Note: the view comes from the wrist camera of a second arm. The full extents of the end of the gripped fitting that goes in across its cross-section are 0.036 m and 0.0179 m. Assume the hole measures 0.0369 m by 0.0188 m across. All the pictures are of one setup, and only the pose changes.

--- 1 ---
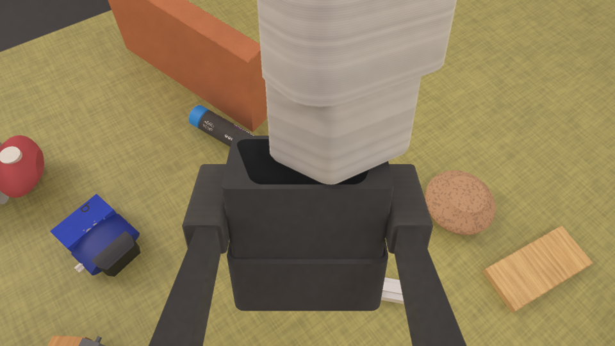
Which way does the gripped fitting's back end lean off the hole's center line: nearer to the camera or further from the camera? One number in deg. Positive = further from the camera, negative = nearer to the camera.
0
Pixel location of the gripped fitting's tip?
[348, 150]
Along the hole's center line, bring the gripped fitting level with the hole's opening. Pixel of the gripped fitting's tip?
[348, 157]
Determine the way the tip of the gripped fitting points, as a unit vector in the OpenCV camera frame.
[0.00, 0.78, 0.62]
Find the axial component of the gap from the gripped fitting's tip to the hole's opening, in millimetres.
2.2

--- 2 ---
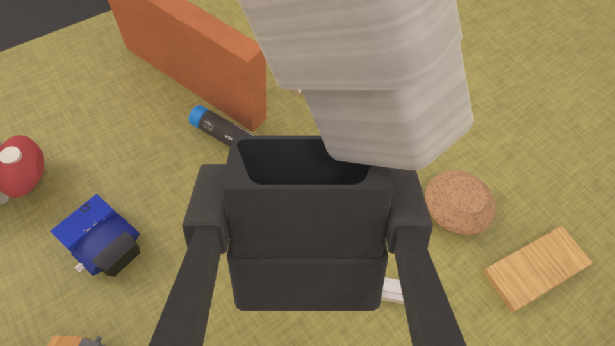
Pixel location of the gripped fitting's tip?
[388, 141]
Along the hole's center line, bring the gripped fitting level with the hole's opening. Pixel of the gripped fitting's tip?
[386, 161]
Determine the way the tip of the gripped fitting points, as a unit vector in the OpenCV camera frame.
[0.36, 0.74, 0.57]
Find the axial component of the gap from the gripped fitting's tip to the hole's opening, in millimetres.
5.8

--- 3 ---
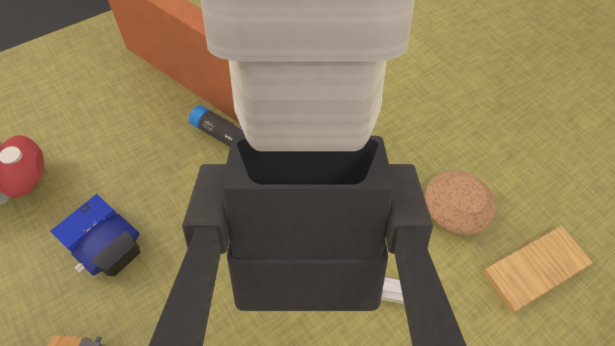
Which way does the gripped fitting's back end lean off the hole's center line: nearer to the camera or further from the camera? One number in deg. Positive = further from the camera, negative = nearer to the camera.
0
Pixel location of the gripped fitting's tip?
[307, 130]
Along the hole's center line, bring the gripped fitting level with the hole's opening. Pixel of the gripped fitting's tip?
[307, 160]
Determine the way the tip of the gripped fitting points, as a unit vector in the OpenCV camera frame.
[0.00, 0.78, 0.62]
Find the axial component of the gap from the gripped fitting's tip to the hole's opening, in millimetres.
8.9

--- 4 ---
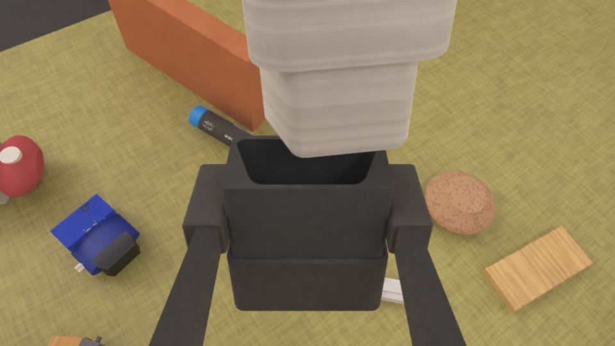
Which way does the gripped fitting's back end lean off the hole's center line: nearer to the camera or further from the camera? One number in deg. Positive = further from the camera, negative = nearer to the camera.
-2
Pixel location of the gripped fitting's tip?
[343, 131]
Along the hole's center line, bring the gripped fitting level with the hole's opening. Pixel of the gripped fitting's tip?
[341, 160]
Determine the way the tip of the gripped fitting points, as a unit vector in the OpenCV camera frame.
[0.03, 0.76, 0.65]
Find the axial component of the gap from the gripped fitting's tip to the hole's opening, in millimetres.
8.7

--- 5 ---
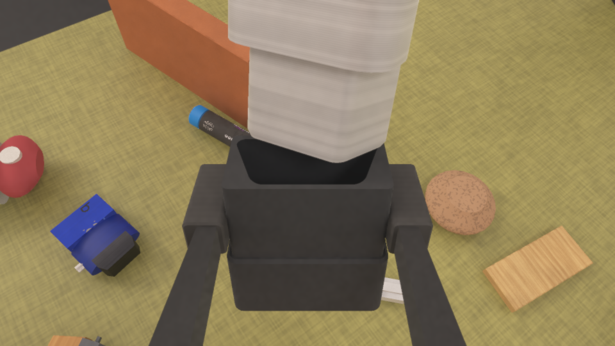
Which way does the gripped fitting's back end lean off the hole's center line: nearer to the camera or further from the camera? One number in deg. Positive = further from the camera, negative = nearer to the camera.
9
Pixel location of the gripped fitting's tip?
[307, 137]
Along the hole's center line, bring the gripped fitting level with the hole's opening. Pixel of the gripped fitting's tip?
[307, 150]
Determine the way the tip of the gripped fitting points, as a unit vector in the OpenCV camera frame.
[-0.09, 0.86, 0.50]
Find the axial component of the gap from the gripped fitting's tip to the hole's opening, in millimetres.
4.0

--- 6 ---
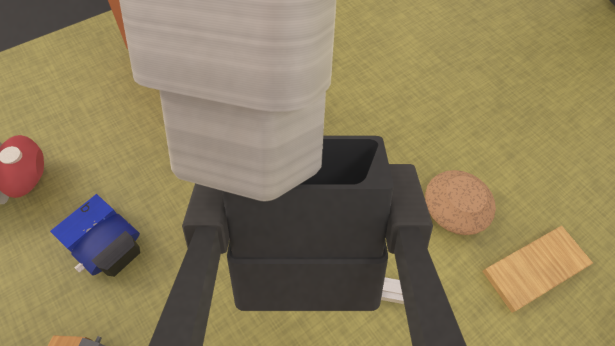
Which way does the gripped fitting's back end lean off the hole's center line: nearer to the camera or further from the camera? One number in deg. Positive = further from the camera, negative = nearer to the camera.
6
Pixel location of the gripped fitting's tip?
[237, 170]
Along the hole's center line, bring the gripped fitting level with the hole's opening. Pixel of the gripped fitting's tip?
[238, 177]
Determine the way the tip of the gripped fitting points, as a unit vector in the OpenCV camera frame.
[-0.04, 0.84, 0.54]
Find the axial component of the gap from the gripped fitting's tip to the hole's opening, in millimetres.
2.0

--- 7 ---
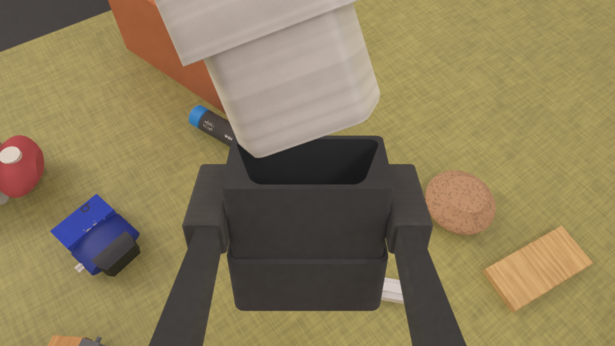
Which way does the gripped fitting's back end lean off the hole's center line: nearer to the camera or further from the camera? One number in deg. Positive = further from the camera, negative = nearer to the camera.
20
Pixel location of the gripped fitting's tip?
[310, 131]
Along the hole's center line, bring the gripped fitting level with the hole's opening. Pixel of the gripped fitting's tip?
[310, 170]
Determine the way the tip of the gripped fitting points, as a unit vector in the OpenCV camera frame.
[0.34, 0.89, 0.30]
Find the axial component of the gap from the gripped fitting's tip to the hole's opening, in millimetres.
11.2

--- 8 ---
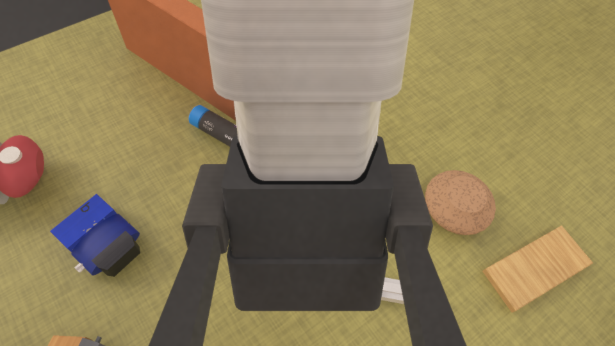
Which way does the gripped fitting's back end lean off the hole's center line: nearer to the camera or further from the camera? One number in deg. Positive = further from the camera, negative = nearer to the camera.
0
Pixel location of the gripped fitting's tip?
[307, 158]
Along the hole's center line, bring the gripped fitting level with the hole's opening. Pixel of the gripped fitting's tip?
[307, 159]
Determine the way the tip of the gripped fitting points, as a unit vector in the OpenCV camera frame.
[0.00, 0.78, 0.62]
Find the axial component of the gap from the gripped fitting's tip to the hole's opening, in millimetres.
0.1
